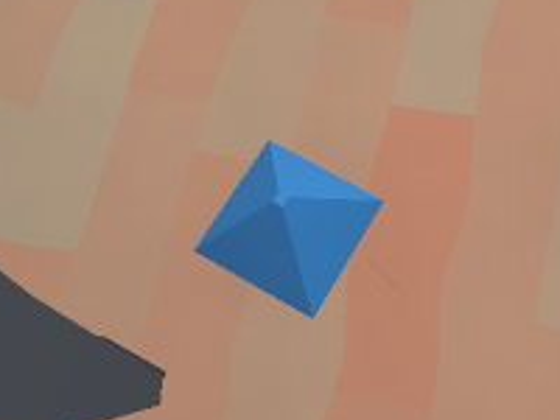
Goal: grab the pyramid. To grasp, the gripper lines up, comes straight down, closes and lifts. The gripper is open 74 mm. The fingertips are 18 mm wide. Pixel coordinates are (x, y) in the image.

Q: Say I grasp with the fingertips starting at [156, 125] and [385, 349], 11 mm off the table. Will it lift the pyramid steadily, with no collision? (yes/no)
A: no
